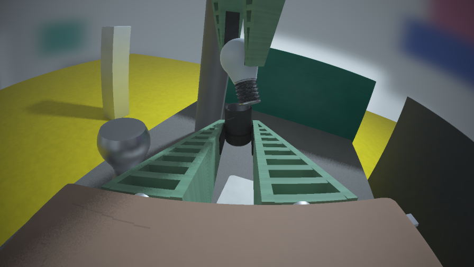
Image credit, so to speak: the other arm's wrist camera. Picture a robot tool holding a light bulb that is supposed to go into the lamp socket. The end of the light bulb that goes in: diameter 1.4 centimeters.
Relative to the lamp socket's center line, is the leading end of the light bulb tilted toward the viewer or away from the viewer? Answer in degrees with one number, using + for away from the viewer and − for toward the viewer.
-25
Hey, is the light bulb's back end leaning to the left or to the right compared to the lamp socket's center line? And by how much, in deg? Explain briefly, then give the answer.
Leading end at (249, 104)
30 mm back along its center line: (239, 56)
If it were straight, that would be at (250, 53)
The difference has a component of 10.8 px to the left
At about 1.72 px/mm, that's 10.8 / 1.72 = 6.3 mm
Its back end leans asin(6.3 / 30) = 12° that way, so its leading end points to the right
Answer: left, 12 degrees
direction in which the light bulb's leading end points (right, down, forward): [0.20, 0.98, 0.05]
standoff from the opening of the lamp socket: 3.0 mm
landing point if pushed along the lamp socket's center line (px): (249, 108)
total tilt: 27 degrees
